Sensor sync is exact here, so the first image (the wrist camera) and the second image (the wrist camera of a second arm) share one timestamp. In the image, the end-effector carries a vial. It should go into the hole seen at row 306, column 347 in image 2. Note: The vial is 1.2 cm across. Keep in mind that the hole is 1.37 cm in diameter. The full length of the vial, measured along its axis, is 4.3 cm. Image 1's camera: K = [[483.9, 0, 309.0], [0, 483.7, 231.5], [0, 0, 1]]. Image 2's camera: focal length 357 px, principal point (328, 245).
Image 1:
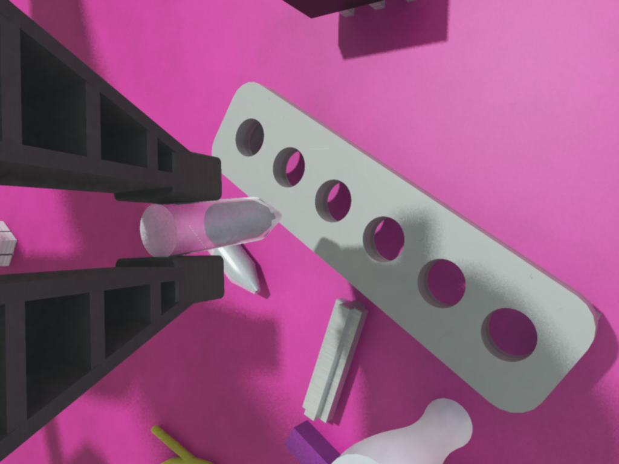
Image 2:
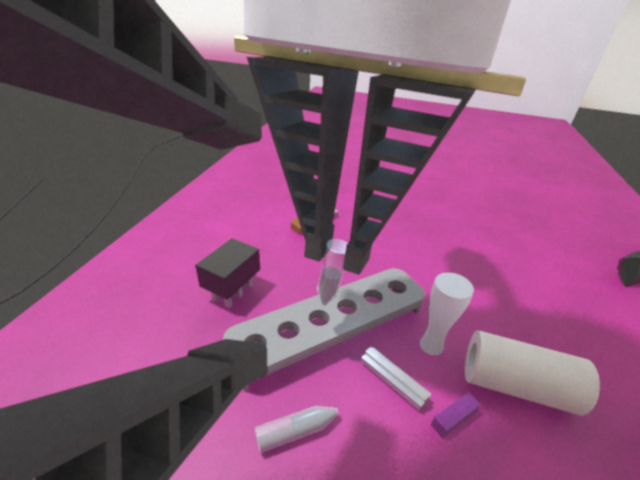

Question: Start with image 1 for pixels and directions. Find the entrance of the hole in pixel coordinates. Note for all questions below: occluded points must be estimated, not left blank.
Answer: (383, 239)
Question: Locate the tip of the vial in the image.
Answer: (277, 215)
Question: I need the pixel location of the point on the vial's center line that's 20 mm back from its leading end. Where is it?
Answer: (231, 221)
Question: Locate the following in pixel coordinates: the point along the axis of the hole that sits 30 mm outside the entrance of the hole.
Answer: (328, 241)
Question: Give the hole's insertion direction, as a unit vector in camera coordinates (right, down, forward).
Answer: [0.57, 0.00, 0.82]
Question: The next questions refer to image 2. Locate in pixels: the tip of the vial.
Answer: (324, 304)
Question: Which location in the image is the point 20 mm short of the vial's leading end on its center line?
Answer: (330, 279)
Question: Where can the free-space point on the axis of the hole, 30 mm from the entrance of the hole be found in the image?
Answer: (352, 272)
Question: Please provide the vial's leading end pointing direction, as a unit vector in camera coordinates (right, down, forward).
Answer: [-0.18, 0.78, 0.60]
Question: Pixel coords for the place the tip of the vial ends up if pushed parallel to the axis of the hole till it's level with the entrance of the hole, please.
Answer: (322, 327)
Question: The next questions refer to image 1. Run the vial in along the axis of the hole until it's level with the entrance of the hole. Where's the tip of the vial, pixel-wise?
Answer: (316, 217)
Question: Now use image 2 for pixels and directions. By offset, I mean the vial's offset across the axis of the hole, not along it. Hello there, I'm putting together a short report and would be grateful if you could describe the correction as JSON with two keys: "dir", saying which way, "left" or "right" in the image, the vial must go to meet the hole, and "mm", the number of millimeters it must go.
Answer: {"dir": "right", "mm": 14}
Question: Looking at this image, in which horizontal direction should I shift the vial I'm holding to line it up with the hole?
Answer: To the right.
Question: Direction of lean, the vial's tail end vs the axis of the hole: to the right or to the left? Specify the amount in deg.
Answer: 6° right
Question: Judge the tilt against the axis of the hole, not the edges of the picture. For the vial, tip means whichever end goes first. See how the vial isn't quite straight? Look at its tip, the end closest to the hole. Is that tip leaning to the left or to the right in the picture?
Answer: Left
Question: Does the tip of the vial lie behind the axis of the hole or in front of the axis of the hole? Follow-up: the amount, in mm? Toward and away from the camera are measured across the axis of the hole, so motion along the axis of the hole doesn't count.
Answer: 20 mm in front
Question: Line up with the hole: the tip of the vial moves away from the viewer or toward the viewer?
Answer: away
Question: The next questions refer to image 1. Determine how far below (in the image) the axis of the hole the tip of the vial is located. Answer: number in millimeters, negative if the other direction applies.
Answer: -7
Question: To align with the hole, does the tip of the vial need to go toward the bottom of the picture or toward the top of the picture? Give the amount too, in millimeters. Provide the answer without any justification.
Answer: 7 mm down
